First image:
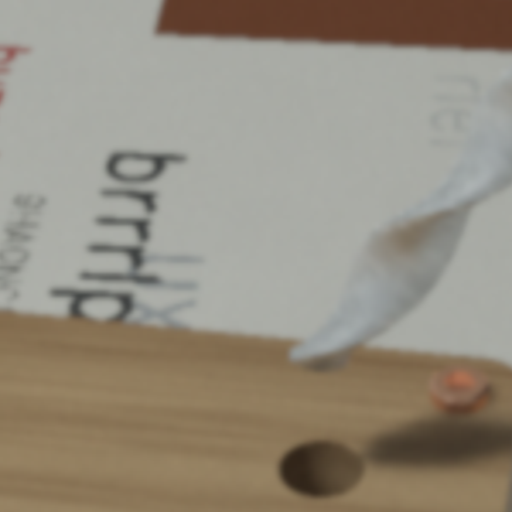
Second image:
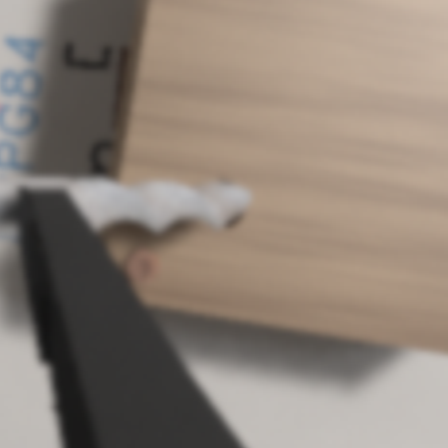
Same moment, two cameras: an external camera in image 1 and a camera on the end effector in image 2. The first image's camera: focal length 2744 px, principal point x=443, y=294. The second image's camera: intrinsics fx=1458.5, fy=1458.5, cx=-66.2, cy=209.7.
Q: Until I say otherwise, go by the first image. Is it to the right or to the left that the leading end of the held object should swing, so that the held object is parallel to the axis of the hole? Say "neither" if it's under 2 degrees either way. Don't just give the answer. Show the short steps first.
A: Leading end at x=319, y=357
20 mm back along its center line: x=458, y=192
If it were straight, that would be at x=318, y=156
The difference has a component of 140.4 px to the right
At about 12.99 px/mm, that's 140.4 / 12.99 = 10.8 mm
Its tail end leans asin(10.8 / 20) = 33° that way, so its leading end points to the left
So: Right
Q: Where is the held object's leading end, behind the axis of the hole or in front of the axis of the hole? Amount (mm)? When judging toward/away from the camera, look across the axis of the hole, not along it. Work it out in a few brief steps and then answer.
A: Leading end at x=319, y=357, hole at x=321, y=469
Gap along the axis ≈ 12.1 mm
Pushed straight in, it lands at x=320, y=469
Its miss has a component of 0.1 px toward the viewer
Scale that way ≈ 7.98 px/mm
Offset = 0.1 / 7.98 = 0.0 mm
So: 0.0 mm
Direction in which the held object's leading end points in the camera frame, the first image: [-0.56, 0.65, 0.51]
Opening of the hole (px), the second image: x=221, y=204
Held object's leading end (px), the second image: x=232, y=206
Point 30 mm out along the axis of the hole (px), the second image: x=250, y=210
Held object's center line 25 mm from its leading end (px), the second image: x=147, y=206
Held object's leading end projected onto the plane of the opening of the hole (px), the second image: x=222, y=204
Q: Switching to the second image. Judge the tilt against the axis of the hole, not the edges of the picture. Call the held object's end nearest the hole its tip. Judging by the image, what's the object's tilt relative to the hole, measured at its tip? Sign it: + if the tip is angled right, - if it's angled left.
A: 33°
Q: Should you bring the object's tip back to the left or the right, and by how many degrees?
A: The left, 33°
